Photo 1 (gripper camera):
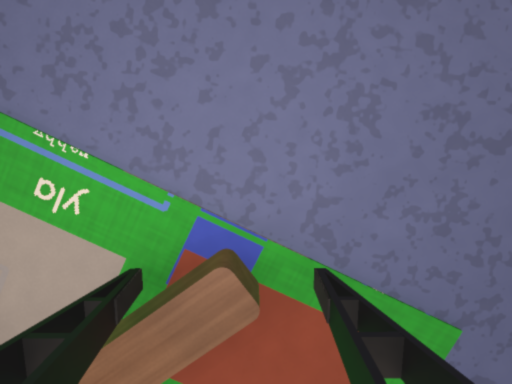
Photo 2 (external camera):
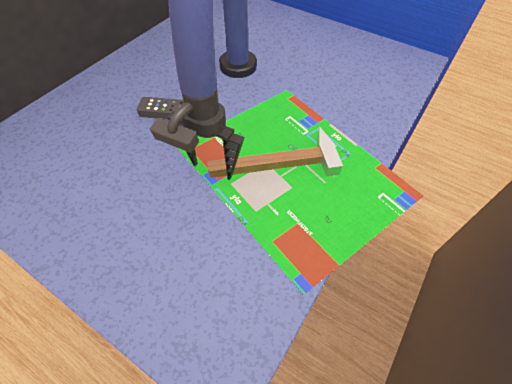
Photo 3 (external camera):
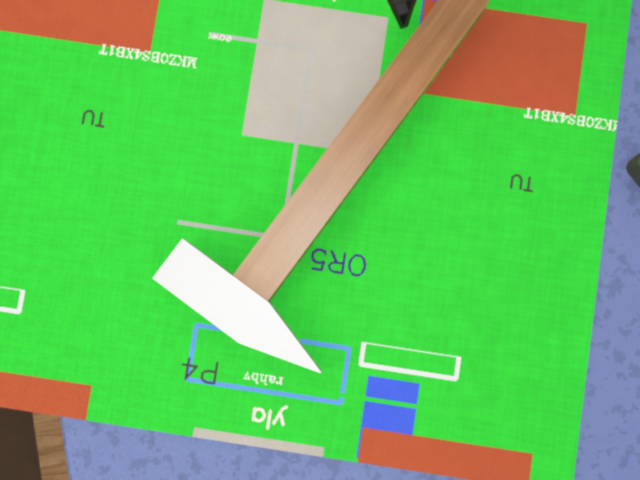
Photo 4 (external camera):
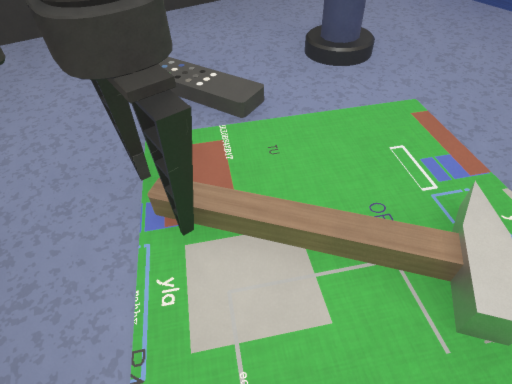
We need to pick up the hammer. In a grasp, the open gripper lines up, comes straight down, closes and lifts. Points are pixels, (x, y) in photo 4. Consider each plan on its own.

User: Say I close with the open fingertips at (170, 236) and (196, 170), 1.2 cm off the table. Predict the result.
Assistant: It swings in the fingers, since they grip too far from its center of mass.

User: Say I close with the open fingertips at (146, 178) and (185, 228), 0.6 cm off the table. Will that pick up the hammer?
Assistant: No
